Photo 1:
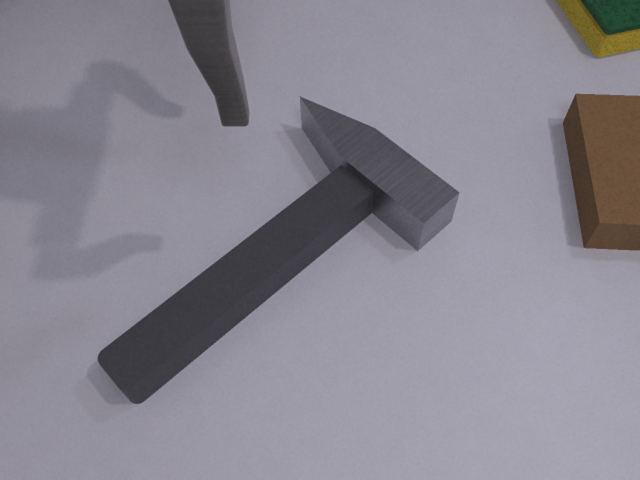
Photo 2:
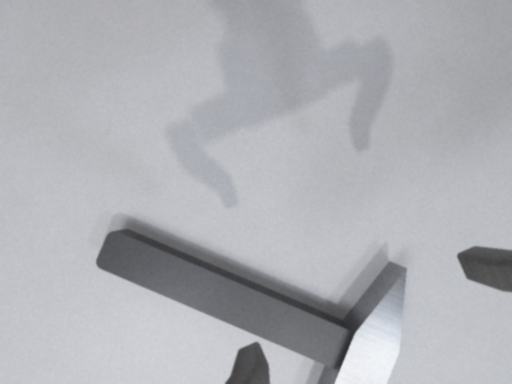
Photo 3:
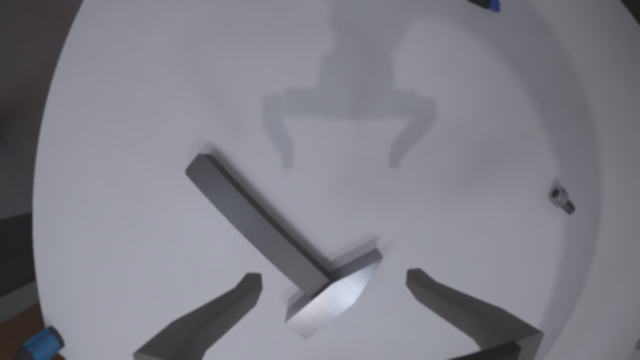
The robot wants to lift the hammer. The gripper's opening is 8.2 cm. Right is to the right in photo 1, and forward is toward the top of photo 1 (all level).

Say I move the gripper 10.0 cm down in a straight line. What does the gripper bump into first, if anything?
The hammer
